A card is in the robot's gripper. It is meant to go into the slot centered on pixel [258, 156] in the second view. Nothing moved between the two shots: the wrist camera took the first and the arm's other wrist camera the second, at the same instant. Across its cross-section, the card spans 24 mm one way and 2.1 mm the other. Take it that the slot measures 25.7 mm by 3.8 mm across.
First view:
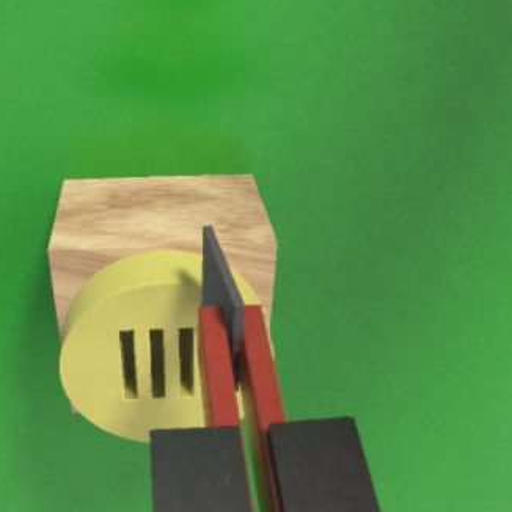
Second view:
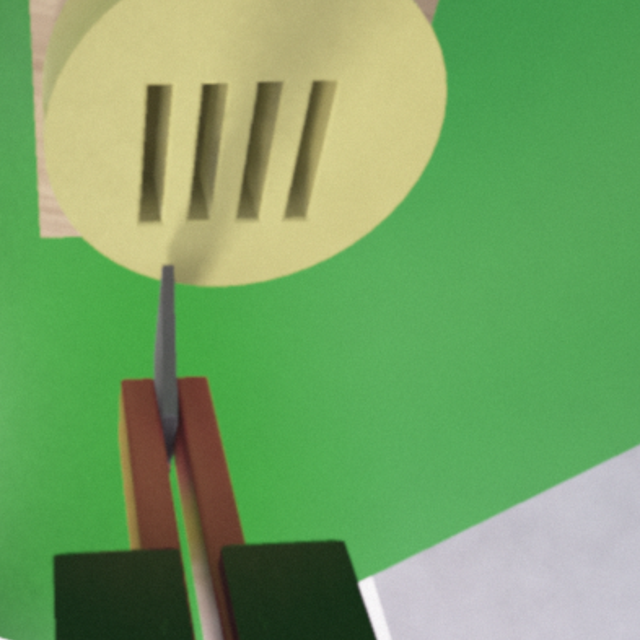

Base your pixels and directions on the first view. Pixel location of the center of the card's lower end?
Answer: (206, 267)

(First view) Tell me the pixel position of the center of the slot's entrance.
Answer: (157, 366)

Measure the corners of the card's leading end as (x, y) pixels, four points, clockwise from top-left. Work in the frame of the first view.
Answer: (202, 225), (211, 225), (209, 306), (201, 307)

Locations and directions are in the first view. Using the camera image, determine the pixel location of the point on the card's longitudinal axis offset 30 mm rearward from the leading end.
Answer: (234, 345)

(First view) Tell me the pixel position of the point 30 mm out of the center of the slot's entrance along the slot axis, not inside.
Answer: (161, 448)

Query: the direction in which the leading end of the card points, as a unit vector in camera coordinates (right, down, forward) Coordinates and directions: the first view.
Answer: [-0.17, -0.51, 0.84]

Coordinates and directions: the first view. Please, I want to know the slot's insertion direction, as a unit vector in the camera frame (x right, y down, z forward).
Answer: [-0.07, -0.52, 0.85]

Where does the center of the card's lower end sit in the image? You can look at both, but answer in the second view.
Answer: (163, 313)

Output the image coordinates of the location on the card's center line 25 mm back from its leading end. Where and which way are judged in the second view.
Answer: (164, 426)

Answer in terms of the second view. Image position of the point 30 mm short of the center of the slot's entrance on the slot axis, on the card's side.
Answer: (302, 293)

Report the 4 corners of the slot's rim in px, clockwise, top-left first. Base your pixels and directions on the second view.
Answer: (258, 83), (284, 82), (259, 220), (236, 221)

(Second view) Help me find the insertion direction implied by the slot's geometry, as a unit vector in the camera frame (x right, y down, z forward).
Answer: [-0.06, -0.71, 0.71]

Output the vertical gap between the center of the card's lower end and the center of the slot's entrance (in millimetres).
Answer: 1.2 mm

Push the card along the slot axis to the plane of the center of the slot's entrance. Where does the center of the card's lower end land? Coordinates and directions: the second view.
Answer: (162, 308)

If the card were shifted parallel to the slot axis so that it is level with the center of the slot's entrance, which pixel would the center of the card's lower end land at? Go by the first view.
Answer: (205, 265)

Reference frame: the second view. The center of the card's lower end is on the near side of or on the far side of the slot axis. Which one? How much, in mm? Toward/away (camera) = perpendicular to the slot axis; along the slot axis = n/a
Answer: Far side, 28.4 mm

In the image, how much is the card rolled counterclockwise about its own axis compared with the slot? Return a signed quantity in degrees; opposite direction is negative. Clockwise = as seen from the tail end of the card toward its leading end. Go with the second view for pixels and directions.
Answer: 0

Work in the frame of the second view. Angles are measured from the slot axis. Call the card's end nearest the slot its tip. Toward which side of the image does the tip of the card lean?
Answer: Right

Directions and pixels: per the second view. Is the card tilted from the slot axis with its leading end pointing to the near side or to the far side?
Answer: Far side

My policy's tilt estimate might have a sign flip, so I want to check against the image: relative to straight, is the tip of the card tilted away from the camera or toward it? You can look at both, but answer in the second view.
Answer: The tip is tilted away from the camera.

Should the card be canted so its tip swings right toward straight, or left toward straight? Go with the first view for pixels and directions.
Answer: Right

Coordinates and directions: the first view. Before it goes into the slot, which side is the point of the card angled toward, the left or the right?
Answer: It's angled toward the left.

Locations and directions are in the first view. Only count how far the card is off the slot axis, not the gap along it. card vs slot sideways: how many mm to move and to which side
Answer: 15.1 mm, left

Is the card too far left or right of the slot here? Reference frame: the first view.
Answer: right
